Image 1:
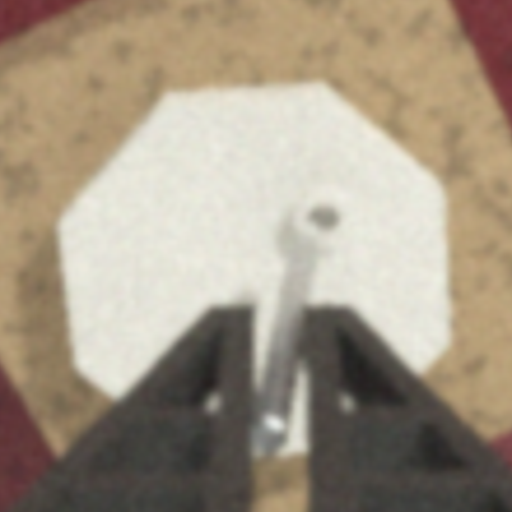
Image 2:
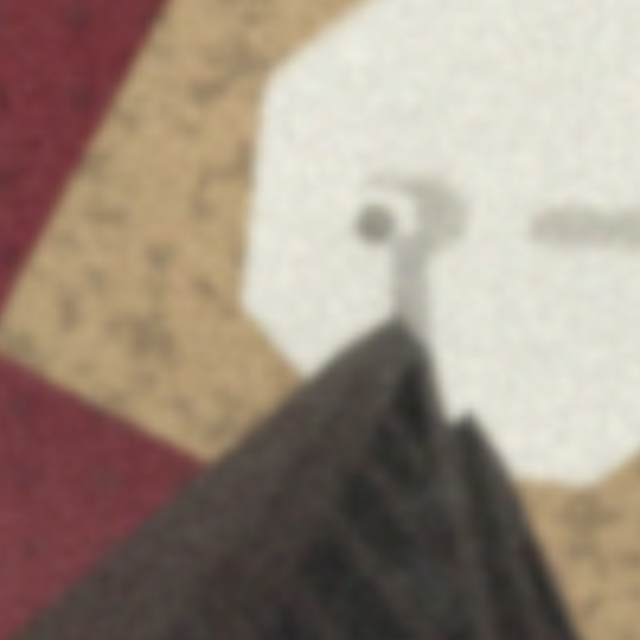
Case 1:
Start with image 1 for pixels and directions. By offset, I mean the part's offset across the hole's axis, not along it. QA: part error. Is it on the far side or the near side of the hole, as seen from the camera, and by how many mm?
Far side, 2 mm
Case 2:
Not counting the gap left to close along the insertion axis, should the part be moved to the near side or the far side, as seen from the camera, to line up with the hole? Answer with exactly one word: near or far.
near
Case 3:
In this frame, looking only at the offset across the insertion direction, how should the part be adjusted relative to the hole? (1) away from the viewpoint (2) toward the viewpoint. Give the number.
2
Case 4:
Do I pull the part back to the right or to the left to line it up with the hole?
right
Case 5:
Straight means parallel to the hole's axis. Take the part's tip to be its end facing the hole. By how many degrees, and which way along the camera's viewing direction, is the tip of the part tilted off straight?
1.5° away from the camera
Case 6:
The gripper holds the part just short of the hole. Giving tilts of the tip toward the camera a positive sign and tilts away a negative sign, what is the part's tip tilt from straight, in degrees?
-1.5°
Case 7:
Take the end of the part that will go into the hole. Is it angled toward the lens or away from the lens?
Away from the lens
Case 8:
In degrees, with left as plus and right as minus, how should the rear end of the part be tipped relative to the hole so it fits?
-4.2°
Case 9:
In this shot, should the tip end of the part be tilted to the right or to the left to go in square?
It should be tilted to the left.
